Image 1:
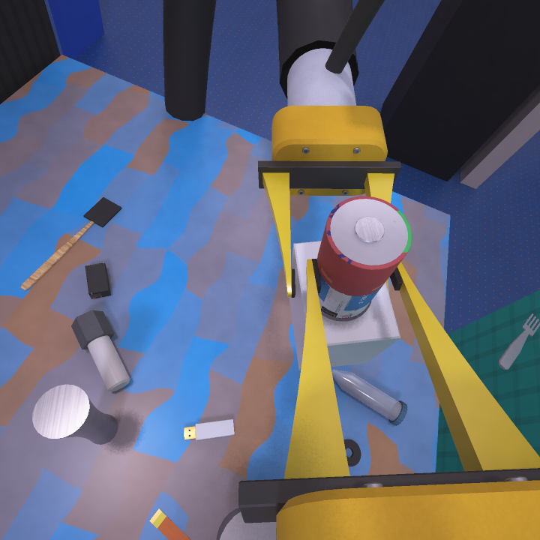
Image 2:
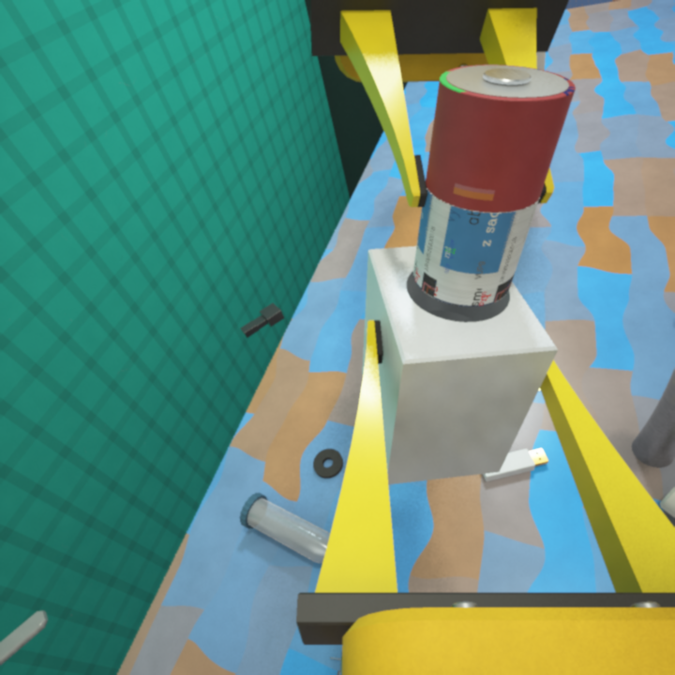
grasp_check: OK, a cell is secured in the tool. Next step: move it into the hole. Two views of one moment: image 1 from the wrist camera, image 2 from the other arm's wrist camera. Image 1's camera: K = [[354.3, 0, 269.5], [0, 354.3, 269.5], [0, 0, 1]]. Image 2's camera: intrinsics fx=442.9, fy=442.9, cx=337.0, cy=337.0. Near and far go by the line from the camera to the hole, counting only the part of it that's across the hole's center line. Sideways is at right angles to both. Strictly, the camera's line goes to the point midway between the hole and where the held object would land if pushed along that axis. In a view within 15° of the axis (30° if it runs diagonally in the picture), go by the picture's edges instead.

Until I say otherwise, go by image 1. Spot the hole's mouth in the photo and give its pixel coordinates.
x=340, y=290
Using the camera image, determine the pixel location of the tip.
x=340, y=289
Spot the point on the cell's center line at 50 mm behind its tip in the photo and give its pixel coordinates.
x=362, y=244
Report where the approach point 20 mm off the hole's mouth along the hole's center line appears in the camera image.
x=347, y=275
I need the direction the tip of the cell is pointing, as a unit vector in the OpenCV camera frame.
[0.00, 0.42, 0.91]
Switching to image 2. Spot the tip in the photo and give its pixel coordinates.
x=460, y=277
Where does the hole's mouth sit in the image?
x=457, y=288
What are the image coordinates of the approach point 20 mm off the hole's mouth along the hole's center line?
x=468, y=238
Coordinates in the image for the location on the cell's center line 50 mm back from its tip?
x=495, y=125
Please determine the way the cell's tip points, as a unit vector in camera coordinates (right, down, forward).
[0.00, 0.72, 0.69]
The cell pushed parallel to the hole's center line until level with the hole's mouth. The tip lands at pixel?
x=458, y=286
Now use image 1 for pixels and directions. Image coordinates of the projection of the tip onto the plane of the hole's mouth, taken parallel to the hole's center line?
x=338, y=292
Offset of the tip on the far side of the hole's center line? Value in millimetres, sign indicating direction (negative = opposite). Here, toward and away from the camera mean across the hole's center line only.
-1.3
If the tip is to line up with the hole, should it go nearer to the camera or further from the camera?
further
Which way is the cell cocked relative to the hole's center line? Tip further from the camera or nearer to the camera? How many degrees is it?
0°
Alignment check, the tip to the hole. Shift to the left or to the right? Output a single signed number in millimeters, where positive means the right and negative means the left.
0.1
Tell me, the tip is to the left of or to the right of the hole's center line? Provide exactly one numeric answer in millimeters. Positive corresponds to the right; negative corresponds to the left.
-0.1
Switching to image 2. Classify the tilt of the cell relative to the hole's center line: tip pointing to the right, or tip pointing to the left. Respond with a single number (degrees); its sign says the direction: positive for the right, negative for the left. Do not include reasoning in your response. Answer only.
0
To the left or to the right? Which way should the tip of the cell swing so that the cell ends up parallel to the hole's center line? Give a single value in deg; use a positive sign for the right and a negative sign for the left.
0
